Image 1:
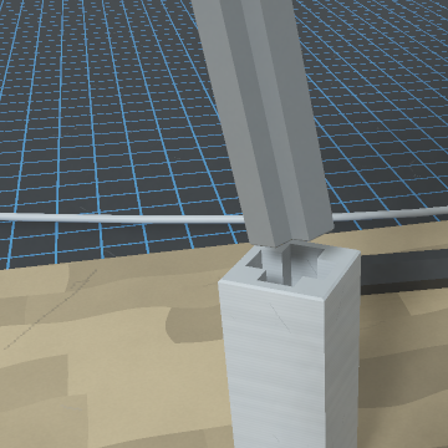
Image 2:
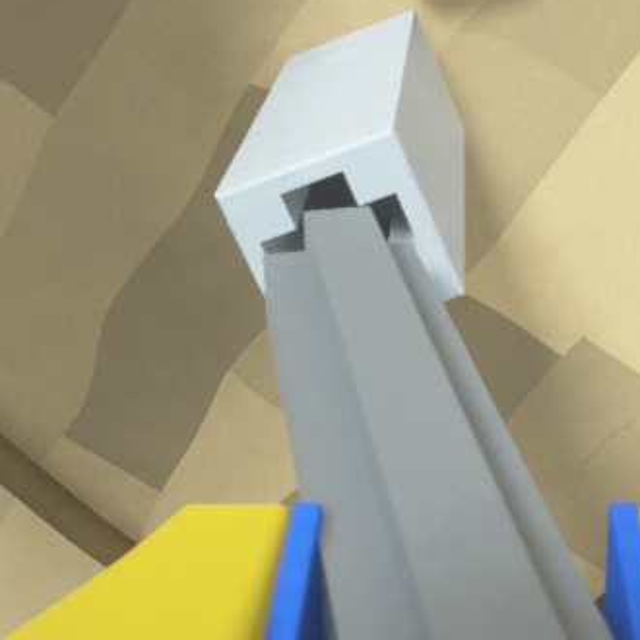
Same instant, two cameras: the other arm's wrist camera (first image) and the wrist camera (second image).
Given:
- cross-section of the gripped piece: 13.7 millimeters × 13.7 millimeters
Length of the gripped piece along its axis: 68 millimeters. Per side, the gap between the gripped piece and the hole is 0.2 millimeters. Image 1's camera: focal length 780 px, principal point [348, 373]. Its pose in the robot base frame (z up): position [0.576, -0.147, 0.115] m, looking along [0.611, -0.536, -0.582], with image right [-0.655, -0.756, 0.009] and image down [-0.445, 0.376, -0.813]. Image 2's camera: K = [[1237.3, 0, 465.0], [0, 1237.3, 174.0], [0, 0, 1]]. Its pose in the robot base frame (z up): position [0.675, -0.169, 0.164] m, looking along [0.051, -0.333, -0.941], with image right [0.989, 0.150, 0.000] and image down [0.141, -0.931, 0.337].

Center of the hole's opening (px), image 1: [291, 264]
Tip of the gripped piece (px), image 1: [292, 232]
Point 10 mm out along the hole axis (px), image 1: [289, 208]
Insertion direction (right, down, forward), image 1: [-0.01, 0.81, 0.58]
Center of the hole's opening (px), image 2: [340, 246]
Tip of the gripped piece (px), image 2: [338, 276]
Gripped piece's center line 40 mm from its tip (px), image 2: [421, 525]
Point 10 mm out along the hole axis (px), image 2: [330, 290]
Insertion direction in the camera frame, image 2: [0.00, -0.34, 0.94]
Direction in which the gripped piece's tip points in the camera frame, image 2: [-0.23, -0.32, 0.92]
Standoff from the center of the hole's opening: 5.4 mm
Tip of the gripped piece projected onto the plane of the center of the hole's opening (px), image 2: [344, 253]
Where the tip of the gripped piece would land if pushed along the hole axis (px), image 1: [293, 262]
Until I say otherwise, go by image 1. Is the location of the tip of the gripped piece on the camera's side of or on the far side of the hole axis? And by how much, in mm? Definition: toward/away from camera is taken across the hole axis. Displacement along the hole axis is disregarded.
Far side, 0.7 mm
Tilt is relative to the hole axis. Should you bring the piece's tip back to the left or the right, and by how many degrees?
The left, 10°
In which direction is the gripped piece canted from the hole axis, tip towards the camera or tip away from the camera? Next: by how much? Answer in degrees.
Towards, 9°
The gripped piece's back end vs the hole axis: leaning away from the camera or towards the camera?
Away
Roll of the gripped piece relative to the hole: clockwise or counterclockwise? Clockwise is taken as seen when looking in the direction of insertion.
Clockwise
